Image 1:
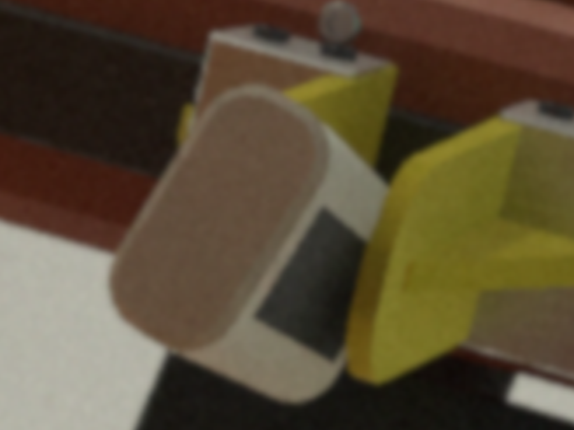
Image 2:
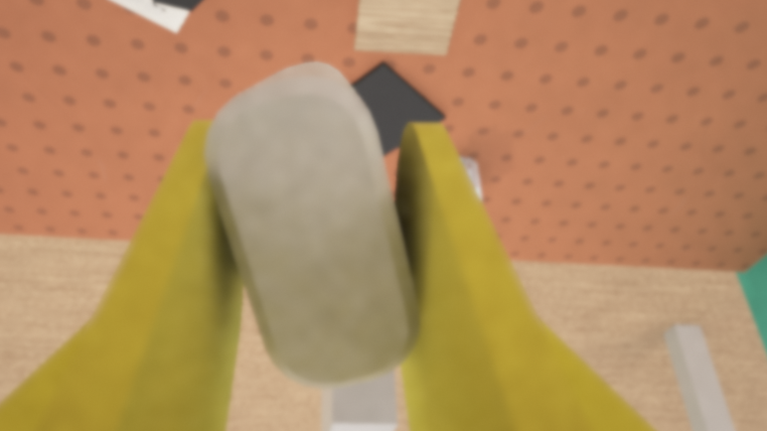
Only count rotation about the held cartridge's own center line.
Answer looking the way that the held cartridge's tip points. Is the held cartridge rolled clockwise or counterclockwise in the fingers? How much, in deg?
15° counterclockwise

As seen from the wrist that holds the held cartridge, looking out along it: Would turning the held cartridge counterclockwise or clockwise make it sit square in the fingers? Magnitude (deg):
15° clockwise
